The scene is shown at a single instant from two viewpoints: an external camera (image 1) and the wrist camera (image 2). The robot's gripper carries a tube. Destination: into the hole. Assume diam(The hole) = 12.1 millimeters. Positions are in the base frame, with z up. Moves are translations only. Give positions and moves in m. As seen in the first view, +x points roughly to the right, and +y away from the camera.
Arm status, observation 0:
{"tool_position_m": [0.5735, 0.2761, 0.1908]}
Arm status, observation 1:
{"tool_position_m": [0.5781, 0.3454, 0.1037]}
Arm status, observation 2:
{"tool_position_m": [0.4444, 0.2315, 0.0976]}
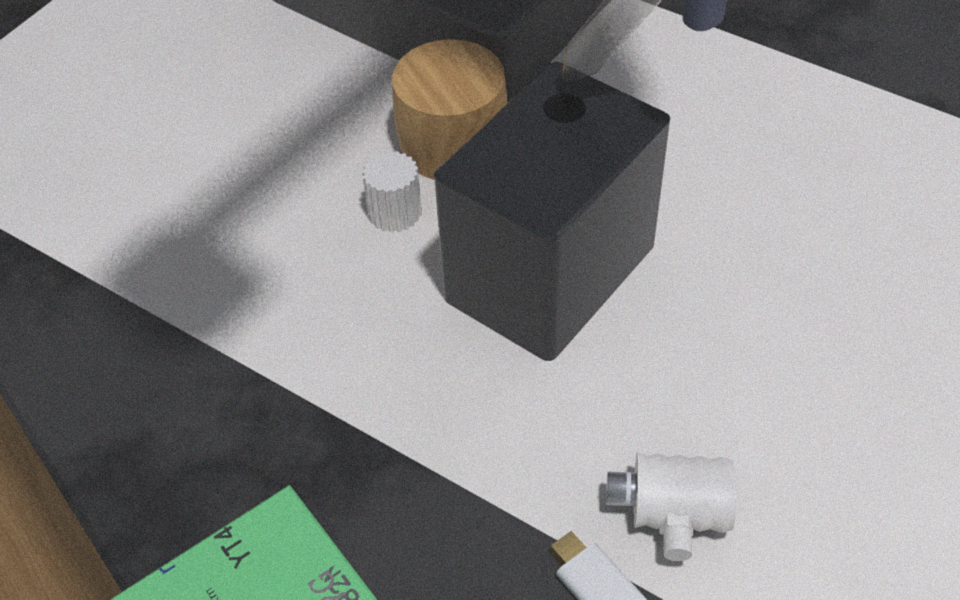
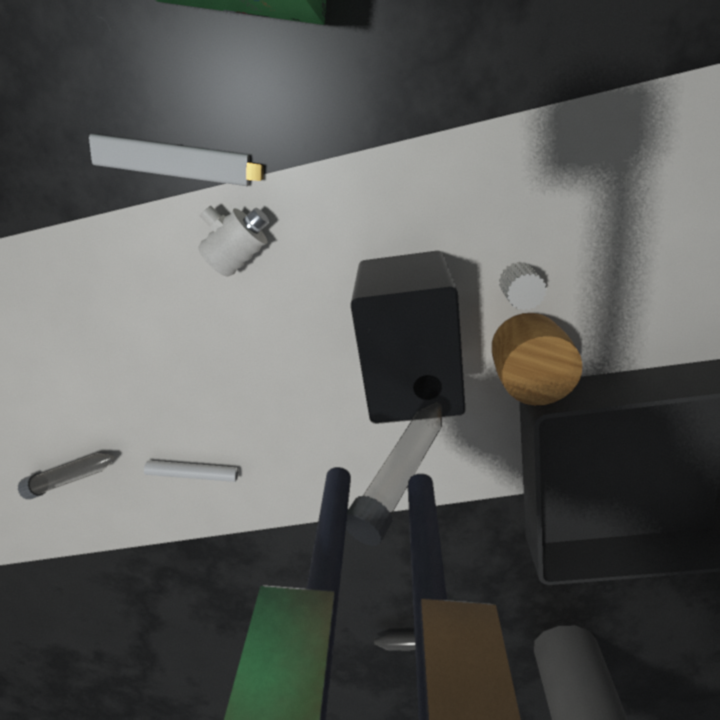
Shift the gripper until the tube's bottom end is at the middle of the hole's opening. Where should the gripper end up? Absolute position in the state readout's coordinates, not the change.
[0.4449, 0.2249, 0.0921]
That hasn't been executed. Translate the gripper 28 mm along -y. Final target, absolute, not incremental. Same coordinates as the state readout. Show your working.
Now at [0.4444, 0.2315, 0.0976]
Move by [0.0000, -0.0280, 0.0000]
x: 0.4444 + 0.0000 = 0.4444
y: 0.2315 - 0.0280 = 0.2035
z: 0.0976 + 0.0000 = 0.0976
=> [0.4444, 0.2035, 0.0976]
